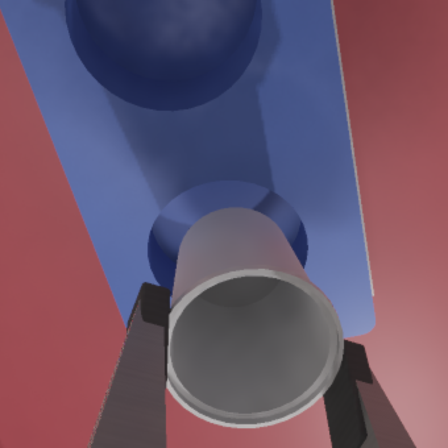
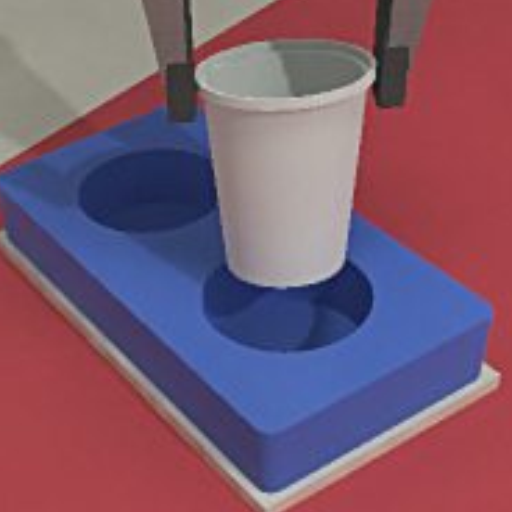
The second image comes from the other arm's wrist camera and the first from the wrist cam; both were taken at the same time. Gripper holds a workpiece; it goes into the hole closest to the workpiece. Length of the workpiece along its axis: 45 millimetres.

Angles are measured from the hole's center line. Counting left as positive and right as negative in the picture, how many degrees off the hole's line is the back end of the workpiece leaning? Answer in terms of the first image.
-3°
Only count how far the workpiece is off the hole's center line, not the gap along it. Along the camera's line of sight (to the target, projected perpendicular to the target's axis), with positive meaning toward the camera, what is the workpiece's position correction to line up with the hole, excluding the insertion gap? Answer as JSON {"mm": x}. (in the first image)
{"mm": -3}
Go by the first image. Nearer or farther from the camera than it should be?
nearer
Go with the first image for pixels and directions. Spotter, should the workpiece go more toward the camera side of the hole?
No
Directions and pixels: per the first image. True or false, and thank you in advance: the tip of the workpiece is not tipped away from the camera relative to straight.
False
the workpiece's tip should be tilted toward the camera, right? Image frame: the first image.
yes
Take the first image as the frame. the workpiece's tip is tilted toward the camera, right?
no
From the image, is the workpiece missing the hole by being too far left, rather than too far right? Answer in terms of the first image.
No
